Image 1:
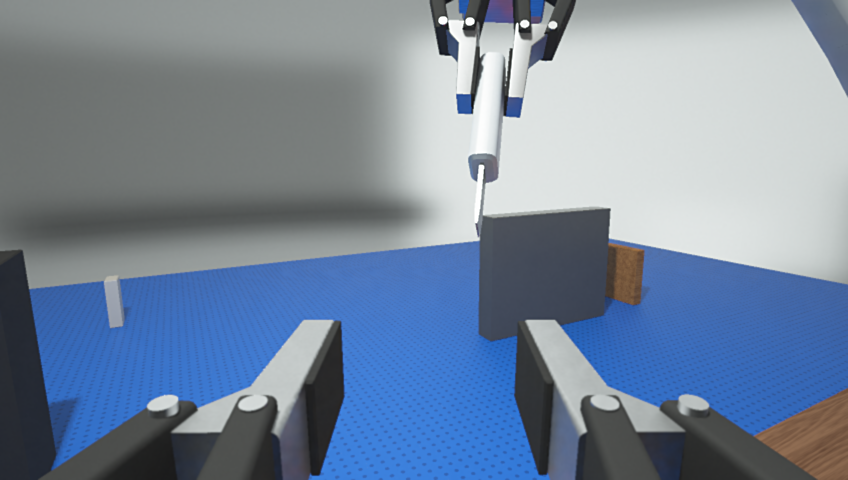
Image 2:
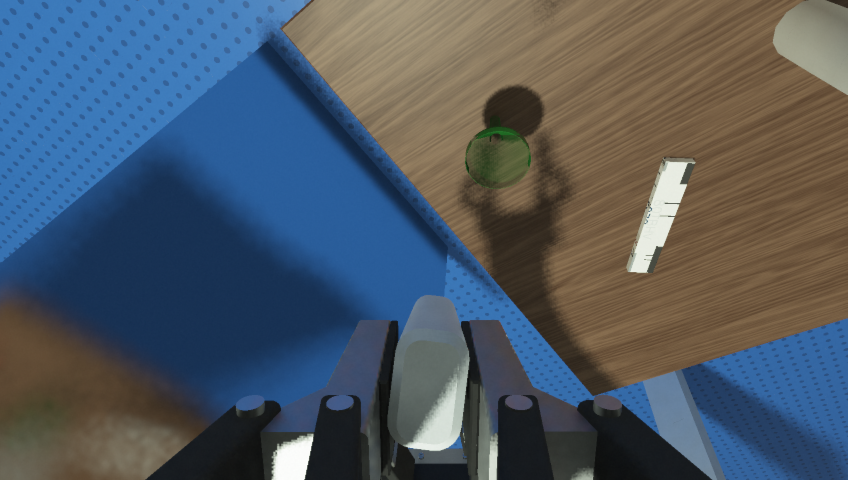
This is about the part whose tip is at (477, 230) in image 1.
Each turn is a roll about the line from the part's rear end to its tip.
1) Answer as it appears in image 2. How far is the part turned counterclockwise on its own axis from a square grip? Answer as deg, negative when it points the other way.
-7
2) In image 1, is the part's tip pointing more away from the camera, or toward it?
Toward
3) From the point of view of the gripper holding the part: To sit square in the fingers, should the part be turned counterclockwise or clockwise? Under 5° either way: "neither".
Counterclockwise
